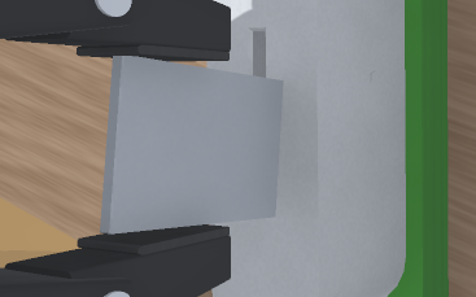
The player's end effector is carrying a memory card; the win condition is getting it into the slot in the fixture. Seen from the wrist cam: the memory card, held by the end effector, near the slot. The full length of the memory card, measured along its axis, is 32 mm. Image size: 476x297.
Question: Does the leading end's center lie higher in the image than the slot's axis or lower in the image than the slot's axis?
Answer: lower
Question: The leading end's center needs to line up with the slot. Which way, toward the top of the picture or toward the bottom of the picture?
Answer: up
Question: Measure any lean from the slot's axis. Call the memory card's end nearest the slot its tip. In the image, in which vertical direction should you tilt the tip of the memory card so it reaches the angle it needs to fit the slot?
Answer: Up
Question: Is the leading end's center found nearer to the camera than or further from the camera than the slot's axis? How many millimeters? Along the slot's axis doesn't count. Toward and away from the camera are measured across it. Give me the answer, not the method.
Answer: nearer, 4.3 mm
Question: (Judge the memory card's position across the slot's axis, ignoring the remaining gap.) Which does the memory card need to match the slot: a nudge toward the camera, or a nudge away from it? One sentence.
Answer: It needs a nudge away from the camera.
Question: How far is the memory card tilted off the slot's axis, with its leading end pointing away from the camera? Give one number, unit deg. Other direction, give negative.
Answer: 1
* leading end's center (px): (275, 148)
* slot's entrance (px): (257, 99)
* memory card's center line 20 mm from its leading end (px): (183, 145)
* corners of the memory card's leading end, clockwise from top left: (274, 80), (284, 80), (276, 217), (266, 216)
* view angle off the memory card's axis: 40°
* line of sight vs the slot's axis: 42°
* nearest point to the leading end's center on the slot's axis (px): (252, 99)
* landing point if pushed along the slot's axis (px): (280, 147)
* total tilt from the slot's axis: 6°
